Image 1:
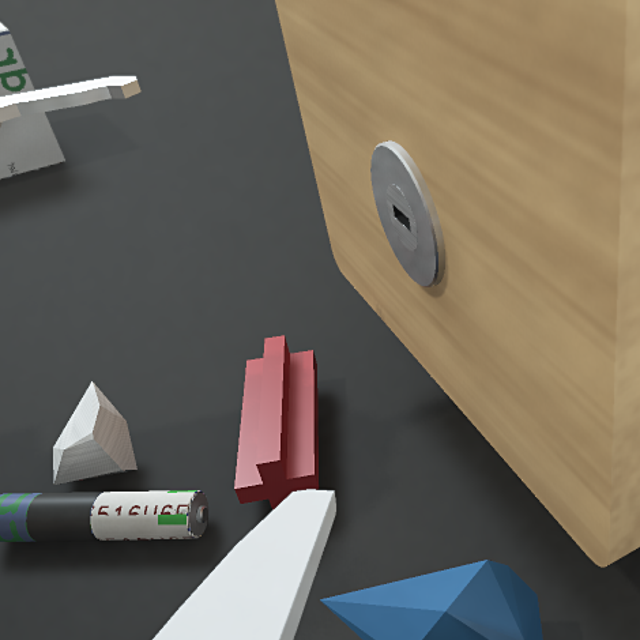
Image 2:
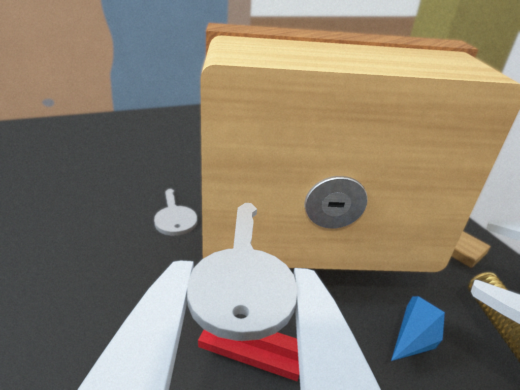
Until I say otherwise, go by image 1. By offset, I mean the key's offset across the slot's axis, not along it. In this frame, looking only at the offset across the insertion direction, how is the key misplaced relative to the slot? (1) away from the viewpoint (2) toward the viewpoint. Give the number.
1

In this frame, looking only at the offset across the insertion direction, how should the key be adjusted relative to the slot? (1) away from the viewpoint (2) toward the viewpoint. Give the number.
2

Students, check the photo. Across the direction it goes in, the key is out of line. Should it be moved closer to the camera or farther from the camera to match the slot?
Closer

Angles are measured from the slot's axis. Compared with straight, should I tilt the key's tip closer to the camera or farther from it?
Farther from the camera.

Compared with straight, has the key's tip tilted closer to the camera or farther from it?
Closer to the camera.

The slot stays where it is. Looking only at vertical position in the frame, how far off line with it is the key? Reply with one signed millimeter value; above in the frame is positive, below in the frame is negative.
+33.5 mm

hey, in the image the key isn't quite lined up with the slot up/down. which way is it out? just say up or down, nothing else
up

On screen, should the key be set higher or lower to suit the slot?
lower
